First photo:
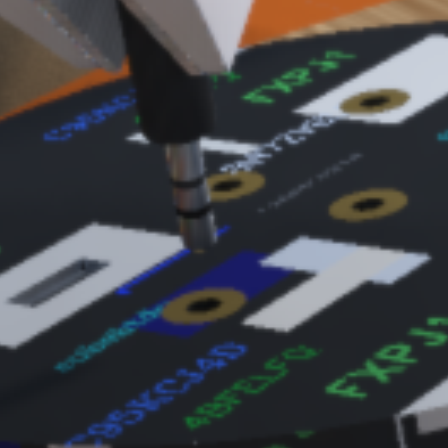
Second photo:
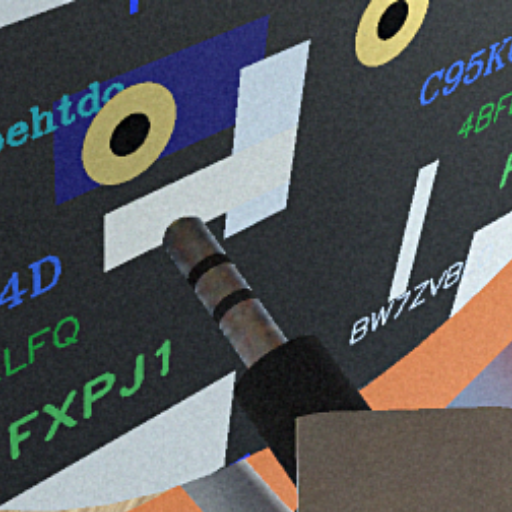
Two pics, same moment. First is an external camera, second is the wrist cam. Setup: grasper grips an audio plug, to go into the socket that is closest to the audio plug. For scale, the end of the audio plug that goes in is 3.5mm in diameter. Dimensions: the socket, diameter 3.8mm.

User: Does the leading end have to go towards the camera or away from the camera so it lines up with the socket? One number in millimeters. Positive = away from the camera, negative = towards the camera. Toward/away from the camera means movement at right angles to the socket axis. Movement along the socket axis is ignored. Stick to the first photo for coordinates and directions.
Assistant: 3.0

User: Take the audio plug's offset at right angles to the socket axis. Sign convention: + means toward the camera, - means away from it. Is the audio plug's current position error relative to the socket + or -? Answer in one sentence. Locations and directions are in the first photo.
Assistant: The error is +.

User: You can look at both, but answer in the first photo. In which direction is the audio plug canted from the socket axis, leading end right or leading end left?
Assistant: Left

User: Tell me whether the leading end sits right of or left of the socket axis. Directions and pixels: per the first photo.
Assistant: Right

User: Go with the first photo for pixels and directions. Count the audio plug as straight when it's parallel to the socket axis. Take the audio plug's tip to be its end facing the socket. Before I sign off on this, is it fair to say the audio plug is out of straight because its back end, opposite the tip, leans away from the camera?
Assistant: No

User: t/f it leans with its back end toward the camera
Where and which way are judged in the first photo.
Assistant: true
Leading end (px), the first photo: x=200, y=244
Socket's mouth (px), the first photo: x=203, y=306
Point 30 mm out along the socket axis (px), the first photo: x=143, y=27
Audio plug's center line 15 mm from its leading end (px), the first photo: x=177, y=116
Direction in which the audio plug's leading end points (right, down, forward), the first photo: [0.03, 0.77, 0.64]
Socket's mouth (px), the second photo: x=129, y=134
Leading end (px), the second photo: x=178, y=227
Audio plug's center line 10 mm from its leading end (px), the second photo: x=249, y=328
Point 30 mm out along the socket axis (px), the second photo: x=403, y=376
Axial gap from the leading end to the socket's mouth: 7.8 mm
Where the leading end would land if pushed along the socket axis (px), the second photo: x=114, y=169
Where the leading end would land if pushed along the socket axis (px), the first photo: x=215, y=314

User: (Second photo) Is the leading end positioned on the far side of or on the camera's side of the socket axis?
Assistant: Far side

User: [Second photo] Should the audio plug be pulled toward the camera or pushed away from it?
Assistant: pulled

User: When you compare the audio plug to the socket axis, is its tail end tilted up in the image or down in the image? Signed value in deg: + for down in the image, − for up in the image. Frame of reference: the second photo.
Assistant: 11
